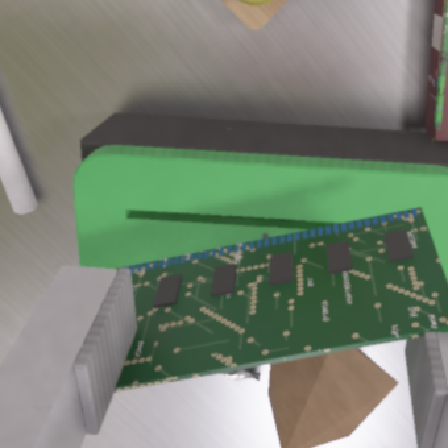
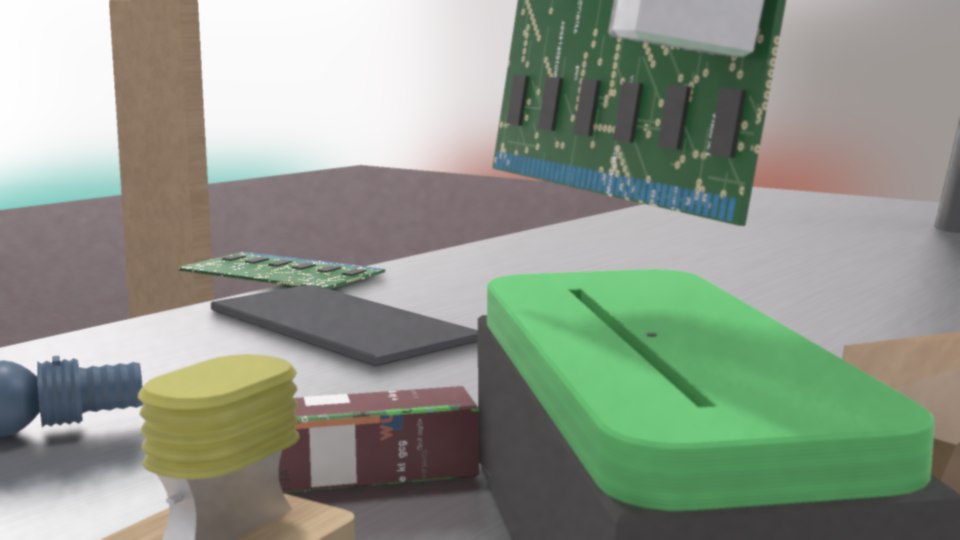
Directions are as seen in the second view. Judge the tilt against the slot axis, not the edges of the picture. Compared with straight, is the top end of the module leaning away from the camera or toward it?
Away
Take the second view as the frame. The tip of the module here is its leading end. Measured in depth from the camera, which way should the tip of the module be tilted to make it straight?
Away from the camera
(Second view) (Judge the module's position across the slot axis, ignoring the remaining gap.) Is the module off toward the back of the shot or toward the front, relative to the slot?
Toward the front
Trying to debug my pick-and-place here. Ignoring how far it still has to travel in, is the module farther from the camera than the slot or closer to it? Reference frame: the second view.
Closer
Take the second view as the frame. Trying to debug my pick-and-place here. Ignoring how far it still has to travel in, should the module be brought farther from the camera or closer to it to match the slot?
Farther
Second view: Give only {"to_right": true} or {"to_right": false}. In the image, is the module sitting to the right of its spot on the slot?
{"to_right": false}
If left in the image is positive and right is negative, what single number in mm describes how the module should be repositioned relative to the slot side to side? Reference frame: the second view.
-6.5 mm
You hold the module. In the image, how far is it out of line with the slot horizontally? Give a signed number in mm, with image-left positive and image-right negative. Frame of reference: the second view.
+6.5 mm
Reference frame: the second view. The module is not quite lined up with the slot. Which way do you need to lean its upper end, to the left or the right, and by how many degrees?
To the left, 8°
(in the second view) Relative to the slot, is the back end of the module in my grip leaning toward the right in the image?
Yes
